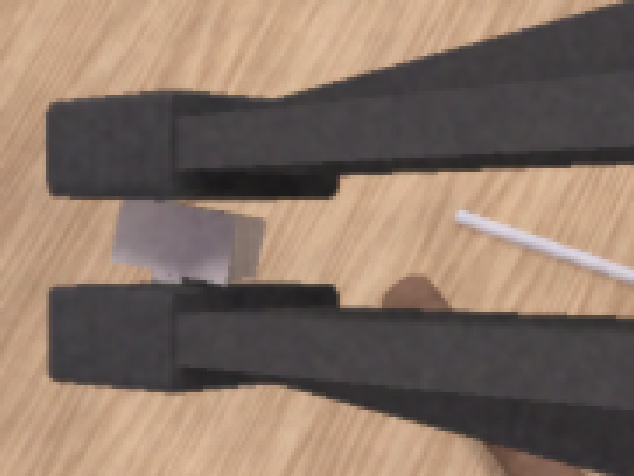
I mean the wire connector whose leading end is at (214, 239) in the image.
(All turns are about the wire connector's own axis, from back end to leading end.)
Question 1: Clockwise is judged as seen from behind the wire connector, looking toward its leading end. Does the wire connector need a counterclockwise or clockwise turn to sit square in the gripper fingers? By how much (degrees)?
11° counterclockwise
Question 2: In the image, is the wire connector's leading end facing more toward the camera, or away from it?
Away
